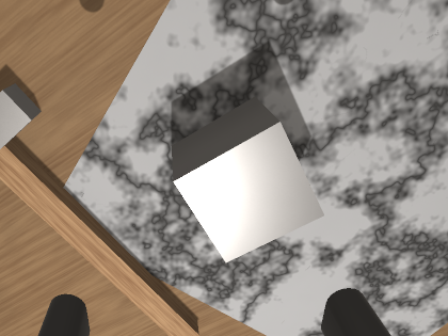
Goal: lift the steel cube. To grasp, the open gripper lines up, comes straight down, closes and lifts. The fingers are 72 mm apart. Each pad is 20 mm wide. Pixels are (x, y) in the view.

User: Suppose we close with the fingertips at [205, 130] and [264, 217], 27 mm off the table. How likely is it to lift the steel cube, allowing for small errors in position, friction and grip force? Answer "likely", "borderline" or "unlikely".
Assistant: borderline
